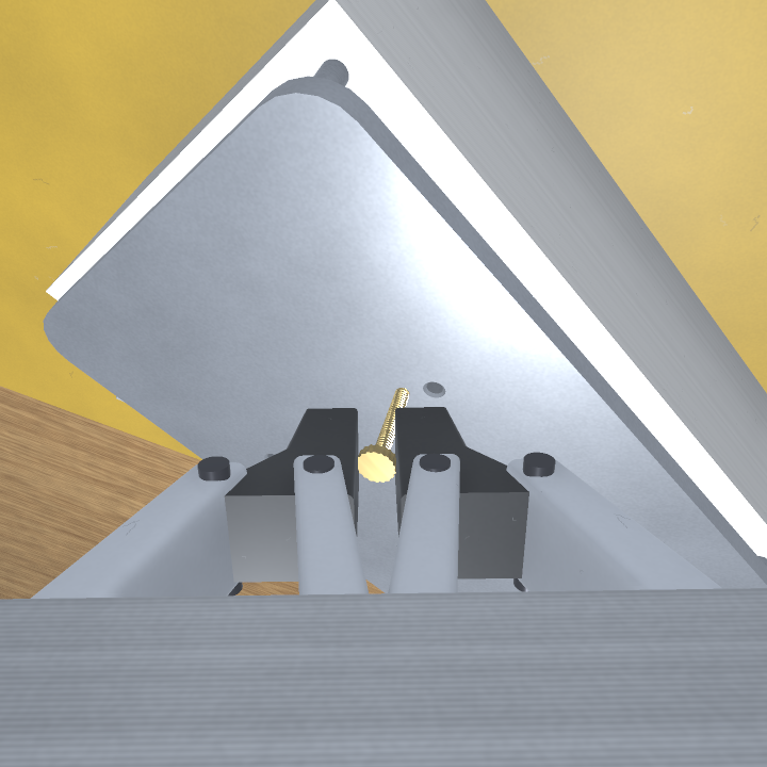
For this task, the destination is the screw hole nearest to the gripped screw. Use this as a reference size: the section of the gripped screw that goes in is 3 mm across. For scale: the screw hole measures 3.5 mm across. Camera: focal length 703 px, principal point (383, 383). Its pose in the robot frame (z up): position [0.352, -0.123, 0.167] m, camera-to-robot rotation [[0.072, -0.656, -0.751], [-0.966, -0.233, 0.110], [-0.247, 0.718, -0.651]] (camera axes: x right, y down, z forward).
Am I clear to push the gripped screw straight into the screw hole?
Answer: Not yet. Tilt the gripped screw's back end 11° away from the camera, pivoting on its tip. Shift the gripped screw 6.0 mm right and 3.6 mm away from the camera. Then push it straight in.
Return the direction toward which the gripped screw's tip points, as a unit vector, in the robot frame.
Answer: [-0.19, -0.01, -0.98]
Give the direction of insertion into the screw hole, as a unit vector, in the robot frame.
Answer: [0.00, 0.00, -1.00]
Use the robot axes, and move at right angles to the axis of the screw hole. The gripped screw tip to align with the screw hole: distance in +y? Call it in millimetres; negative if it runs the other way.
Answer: -5.7
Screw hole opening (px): (434, 390)
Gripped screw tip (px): (402, 393)
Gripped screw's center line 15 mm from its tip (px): (385, 441)
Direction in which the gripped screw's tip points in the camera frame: [0.24, -0.58, 0.78]
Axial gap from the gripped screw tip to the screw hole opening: 6.4 mm
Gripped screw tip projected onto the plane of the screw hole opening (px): (409, 370)
